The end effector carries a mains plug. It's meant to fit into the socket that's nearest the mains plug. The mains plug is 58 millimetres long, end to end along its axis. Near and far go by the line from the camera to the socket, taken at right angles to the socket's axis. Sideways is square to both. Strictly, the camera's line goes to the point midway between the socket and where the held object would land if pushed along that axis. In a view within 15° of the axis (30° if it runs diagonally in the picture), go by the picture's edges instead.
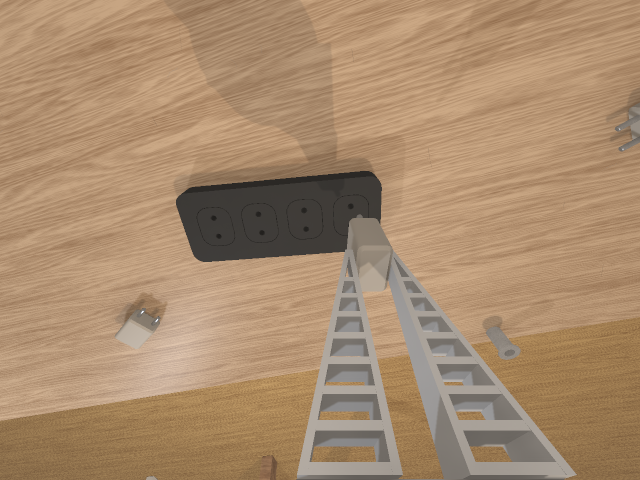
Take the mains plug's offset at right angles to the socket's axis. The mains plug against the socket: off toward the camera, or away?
toward the camera
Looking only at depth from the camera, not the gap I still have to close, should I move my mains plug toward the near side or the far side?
Toward the far side.
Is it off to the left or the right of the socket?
right
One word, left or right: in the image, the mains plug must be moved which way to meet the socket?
left
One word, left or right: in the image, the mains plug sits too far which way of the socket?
right
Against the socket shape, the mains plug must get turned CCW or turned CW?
CCW
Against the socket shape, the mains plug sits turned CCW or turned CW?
CW
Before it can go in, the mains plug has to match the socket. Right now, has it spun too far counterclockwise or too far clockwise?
clockwise
